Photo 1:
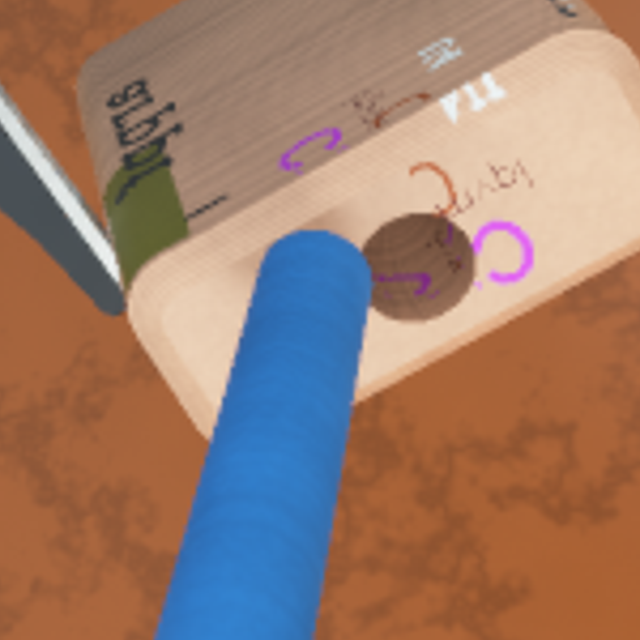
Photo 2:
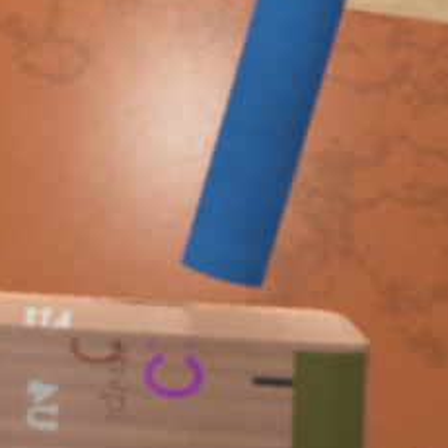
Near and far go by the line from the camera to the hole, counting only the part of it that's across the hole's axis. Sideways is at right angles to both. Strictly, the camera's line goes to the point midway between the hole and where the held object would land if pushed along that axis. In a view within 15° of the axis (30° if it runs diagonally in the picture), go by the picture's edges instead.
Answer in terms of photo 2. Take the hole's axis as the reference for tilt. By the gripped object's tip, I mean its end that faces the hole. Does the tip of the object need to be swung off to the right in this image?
Yes.
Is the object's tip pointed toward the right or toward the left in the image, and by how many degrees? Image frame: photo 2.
Toward the left, 13.5°
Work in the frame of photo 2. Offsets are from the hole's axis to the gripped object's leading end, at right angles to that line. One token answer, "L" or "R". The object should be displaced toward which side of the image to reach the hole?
L
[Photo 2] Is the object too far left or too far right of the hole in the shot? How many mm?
Right, 7.3 mm
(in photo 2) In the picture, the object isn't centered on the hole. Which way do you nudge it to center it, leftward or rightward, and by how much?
Leftward, 7.3 mm
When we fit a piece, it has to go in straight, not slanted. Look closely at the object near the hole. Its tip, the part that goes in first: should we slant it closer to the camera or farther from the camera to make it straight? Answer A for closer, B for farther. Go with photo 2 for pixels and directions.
A
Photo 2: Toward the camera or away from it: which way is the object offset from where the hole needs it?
Toward
